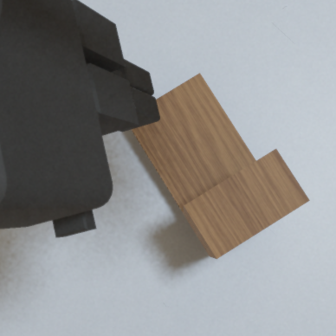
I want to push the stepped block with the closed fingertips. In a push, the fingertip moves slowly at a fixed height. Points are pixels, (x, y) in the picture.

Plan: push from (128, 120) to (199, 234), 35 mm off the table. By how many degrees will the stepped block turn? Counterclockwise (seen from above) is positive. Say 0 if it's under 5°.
32

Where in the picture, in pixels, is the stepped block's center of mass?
(223, 187)

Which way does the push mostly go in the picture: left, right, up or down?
down
